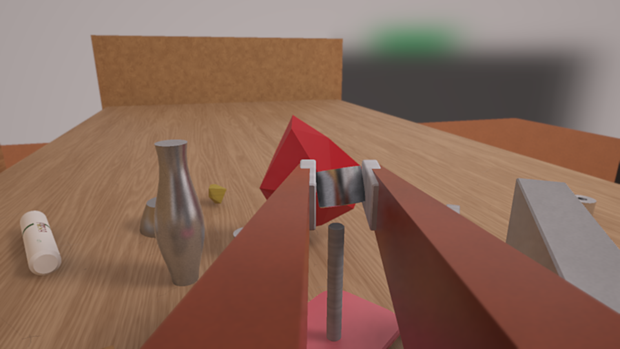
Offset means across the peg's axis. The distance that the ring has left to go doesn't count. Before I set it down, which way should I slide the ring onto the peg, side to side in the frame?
Left

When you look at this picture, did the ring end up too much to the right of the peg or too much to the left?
right

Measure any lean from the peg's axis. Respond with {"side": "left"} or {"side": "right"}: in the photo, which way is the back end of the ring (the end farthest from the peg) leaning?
{"side": "left"}

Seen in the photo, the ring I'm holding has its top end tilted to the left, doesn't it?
Yes

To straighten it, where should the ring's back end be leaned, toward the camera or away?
It should be leaned toward the camera.

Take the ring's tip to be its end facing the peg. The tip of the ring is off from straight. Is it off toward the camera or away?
toward

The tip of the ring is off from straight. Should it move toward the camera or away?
away
